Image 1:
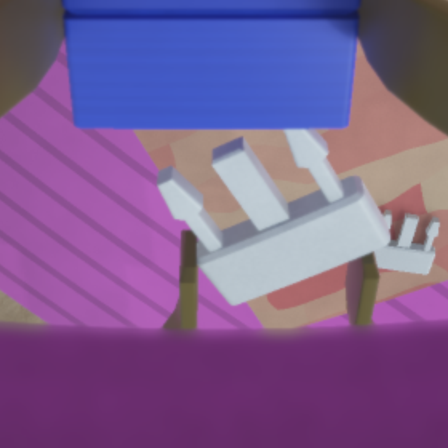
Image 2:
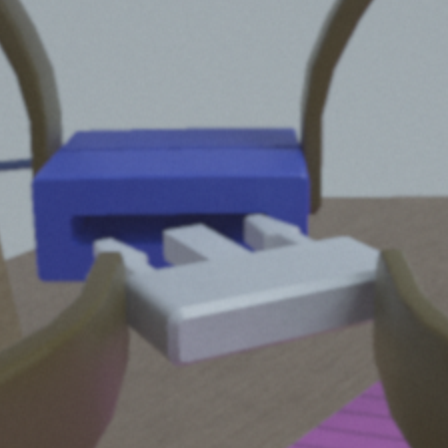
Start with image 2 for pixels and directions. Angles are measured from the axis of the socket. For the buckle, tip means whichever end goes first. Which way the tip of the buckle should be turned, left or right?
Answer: It should be turned to the right.
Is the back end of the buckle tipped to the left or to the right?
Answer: right
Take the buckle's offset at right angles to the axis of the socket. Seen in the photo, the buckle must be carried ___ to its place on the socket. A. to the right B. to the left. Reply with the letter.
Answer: B
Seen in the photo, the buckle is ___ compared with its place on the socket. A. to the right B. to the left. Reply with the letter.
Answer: A
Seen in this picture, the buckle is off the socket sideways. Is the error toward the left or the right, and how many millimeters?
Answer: Toward the right, 2.3 mm
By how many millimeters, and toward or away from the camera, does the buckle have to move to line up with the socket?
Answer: 1.5 mm away from the camera.
